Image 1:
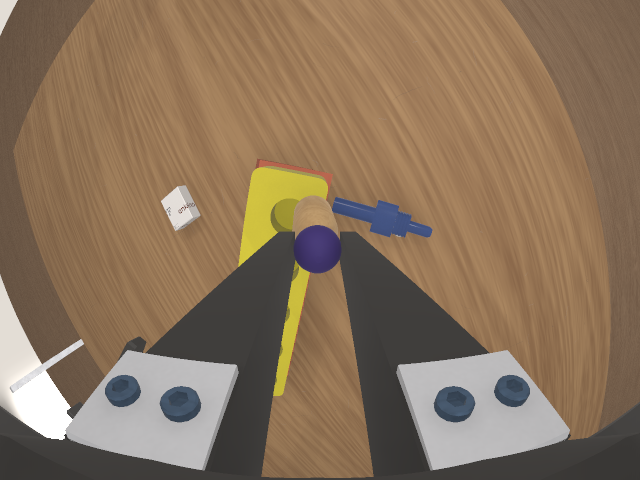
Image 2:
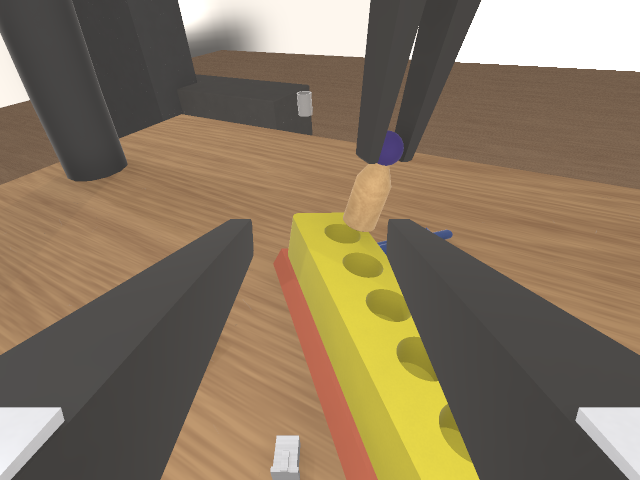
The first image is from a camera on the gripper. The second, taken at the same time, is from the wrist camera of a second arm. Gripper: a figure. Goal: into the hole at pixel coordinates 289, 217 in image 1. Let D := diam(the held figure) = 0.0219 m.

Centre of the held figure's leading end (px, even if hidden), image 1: (313, 213)
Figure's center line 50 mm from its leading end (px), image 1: (317, 247)
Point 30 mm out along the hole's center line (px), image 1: (284, 230)
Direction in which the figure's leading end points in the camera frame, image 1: [-0.05, -0.39, 0.92]
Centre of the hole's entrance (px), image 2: (342, 233)
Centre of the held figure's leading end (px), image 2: (358, 222)
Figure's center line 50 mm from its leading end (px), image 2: (385, 151)
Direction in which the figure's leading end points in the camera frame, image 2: [-0.24, 0.79, 0.56]
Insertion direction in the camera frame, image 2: [-0.16, 0.84, 0.53]
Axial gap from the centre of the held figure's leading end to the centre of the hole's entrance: 4.2 mm
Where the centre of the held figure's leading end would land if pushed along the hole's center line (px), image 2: (357, 227)
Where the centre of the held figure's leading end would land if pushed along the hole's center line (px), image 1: (313, 212)
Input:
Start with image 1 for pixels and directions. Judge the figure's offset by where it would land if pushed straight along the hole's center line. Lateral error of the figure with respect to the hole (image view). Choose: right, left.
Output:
Right
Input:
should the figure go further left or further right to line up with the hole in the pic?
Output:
further left
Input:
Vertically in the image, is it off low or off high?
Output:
High
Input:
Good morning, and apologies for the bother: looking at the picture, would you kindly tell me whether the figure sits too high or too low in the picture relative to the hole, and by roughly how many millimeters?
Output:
Too high, by 3.2 mm
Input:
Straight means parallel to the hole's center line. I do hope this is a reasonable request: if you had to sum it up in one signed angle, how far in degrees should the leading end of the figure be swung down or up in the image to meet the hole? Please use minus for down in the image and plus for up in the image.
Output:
-5°
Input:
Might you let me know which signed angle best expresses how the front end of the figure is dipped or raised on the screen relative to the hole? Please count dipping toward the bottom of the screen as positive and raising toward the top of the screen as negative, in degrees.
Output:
-5°
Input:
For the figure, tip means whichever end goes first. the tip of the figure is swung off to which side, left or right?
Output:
left
